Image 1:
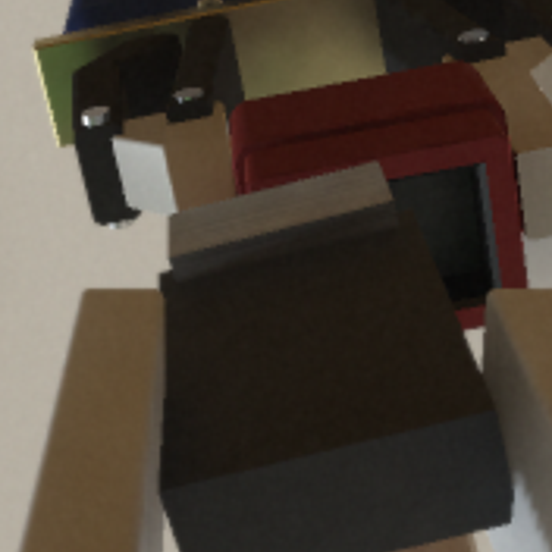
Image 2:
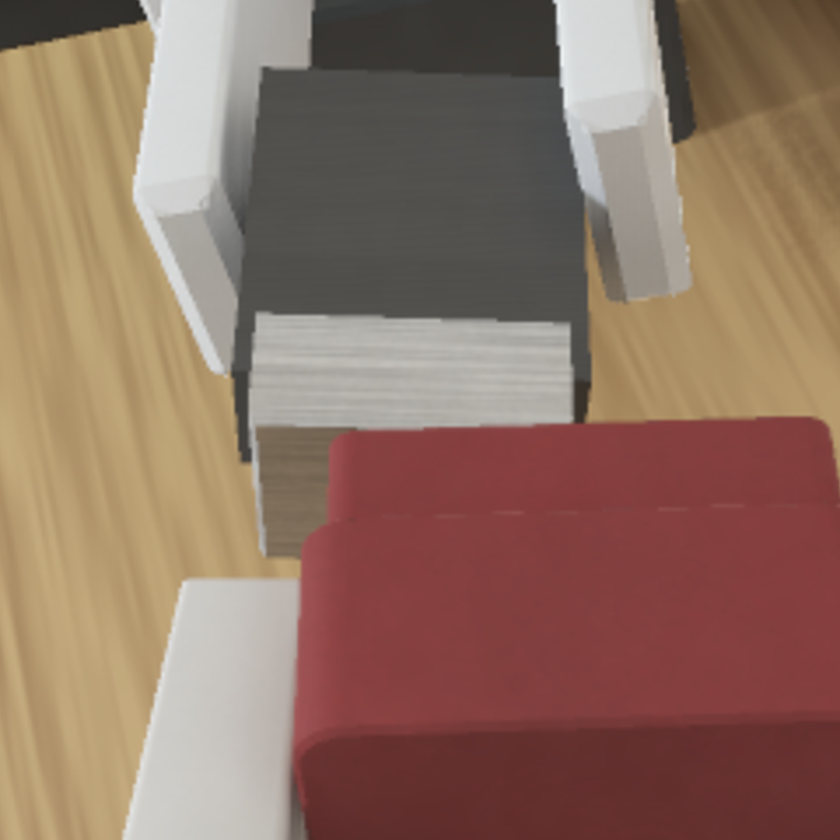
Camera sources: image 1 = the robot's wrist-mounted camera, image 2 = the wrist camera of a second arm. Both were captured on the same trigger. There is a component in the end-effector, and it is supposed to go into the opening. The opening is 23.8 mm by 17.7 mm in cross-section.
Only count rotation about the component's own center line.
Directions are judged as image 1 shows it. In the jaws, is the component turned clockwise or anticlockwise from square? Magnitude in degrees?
14.8 deg anticlockwise
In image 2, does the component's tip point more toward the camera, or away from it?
Toward
